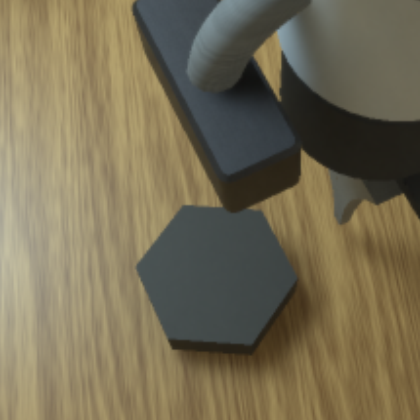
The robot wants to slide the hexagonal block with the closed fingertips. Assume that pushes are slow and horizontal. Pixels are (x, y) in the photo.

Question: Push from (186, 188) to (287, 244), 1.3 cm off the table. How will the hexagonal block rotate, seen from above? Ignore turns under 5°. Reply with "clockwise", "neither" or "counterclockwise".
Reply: clockwise
